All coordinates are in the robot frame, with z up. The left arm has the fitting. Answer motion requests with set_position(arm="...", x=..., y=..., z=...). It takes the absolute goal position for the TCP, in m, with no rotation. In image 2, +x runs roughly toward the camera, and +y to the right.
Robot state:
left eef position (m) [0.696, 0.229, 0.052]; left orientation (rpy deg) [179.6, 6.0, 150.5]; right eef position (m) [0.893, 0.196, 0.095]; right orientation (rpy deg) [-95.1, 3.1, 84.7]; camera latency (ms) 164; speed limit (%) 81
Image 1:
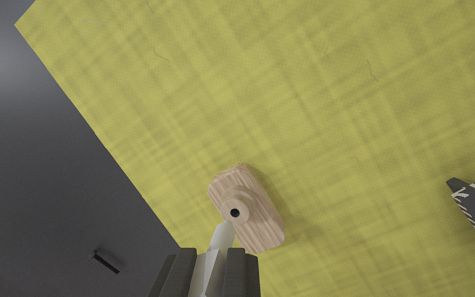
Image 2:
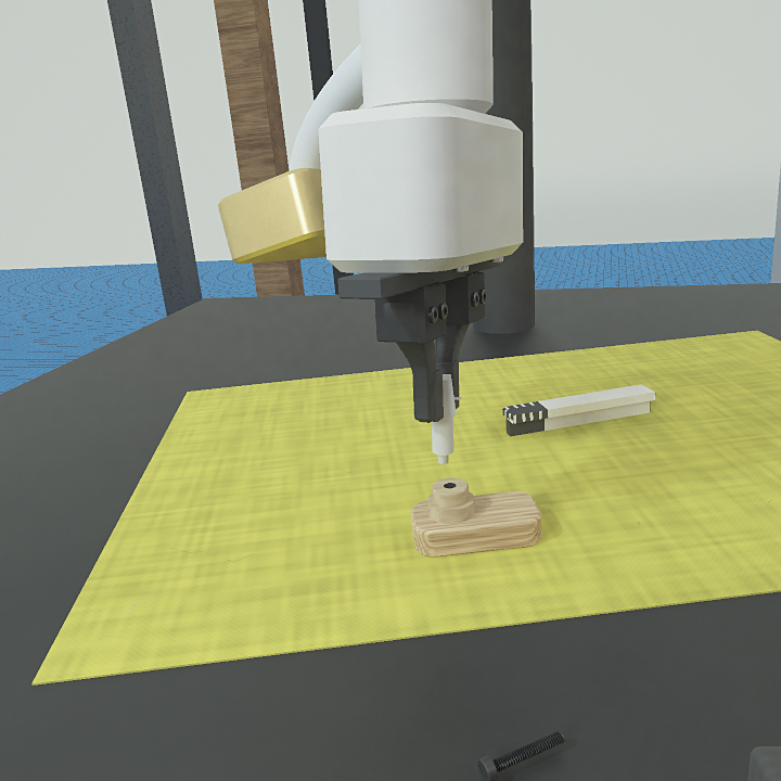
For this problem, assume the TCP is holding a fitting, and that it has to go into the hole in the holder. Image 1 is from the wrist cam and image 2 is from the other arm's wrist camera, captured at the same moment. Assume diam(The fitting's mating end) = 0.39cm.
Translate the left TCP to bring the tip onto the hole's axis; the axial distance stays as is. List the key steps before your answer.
Now at [0.696, 0.229, 0.052]
Move by [0.000, 0.002, 0.000]
x: 0.696 + 0.000 = 0.696
y: 0.229 + 0.002 = 0.231
z: 0.052 + 0.000 = 0.052
Answer: set_position(arm="left", x=0.696, y=0.231, z=0.052)
